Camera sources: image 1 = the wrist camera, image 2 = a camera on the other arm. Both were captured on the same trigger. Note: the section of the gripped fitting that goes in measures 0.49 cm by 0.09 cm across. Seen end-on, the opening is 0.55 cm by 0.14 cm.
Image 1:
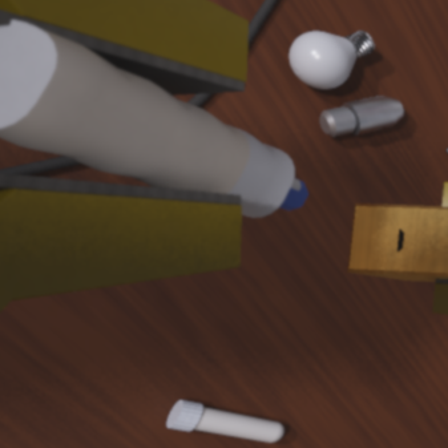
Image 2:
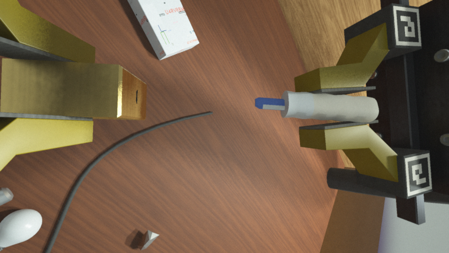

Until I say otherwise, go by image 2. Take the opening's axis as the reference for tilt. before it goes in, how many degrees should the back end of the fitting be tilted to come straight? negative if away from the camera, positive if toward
-3°
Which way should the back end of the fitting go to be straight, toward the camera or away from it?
Away from the camera, by 3°.
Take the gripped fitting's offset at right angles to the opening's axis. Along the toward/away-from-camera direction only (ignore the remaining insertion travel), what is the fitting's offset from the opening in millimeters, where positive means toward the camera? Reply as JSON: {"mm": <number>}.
{"mm": 4.4}
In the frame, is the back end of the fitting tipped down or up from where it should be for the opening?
down
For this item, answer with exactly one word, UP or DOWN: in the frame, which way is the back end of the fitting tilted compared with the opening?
DOWN
